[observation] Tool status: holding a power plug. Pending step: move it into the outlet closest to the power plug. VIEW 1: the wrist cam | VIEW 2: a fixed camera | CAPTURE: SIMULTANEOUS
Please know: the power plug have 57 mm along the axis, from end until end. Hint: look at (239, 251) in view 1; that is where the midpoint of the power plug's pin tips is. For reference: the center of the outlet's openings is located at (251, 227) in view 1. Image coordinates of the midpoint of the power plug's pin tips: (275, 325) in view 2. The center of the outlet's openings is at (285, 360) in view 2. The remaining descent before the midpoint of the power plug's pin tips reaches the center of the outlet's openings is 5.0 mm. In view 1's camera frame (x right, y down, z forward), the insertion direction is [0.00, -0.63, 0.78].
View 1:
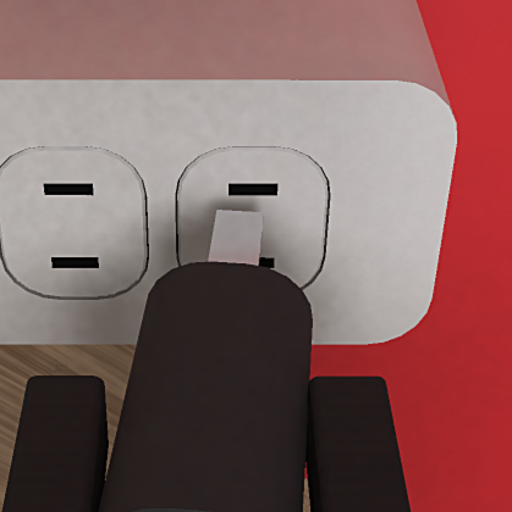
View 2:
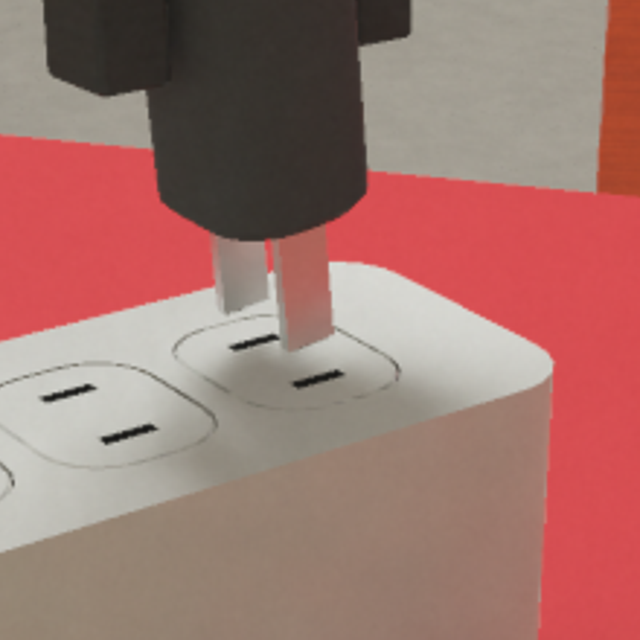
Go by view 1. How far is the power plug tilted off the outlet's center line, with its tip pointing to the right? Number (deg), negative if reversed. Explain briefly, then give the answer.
Tip at (239, 251)
30 mm back along its center line: (218, 405)
If it were straight, that would be at (245, 406)
The difference has a component of 26.9 px to the left
At about 8.55 px/mm, that's 26.9 / 8.55 = 3.1 mm
Its back end leans asin(3.1 / 30) = 6° that way, so its tip points to the right
Answer: 6
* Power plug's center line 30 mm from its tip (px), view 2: (252, 77)
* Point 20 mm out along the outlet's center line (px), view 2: (286, 196)
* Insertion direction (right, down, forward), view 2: [-0.02, 0.89, 0.45]
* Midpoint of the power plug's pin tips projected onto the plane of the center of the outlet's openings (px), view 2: (275, 365)
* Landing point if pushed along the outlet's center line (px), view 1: (238, 230)
